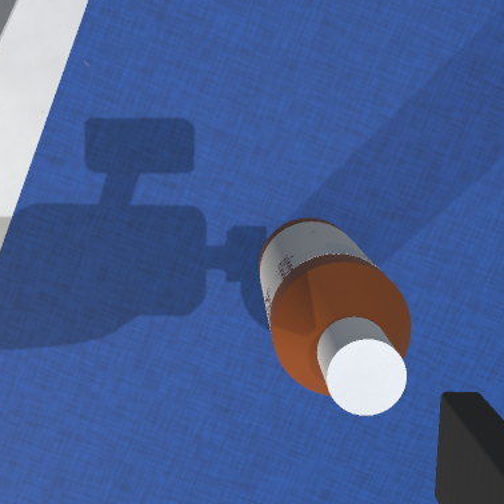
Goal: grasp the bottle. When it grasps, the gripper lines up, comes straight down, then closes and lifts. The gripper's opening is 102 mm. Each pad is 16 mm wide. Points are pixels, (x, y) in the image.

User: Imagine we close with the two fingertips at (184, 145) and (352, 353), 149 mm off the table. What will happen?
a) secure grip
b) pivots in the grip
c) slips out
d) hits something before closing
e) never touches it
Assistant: d
